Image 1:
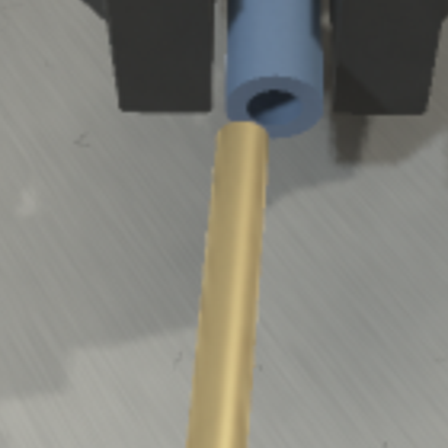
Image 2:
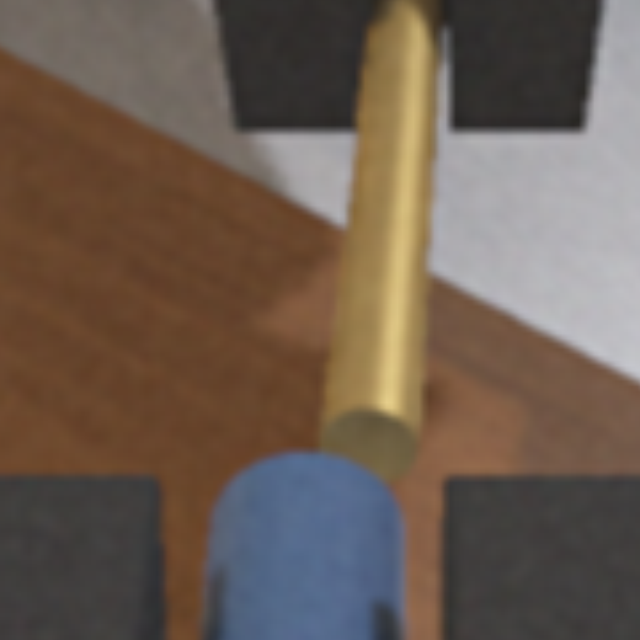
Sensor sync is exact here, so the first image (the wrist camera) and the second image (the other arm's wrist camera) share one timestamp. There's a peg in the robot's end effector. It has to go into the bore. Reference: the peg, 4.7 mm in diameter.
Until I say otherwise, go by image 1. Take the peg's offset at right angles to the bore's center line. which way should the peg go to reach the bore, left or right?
right
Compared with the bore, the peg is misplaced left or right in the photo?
Left
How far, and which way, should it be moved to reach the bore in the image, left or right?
2.8 mm right
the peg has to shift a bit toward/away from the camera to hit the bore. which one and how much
away, 1.5 mm
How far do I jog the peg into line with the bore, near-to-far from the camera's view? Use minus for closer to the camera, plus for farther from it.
+1.5 mm
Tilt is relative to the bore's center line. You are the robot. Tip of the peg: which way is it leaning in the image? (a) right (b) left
a
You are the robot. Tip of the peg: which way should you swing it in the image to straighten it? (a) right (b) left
b
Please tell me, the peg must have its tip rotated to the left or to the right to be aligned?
To the left.
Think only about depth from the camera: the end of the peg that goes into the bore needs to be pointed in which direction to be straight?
Toward the camera
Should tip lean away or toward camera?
toward
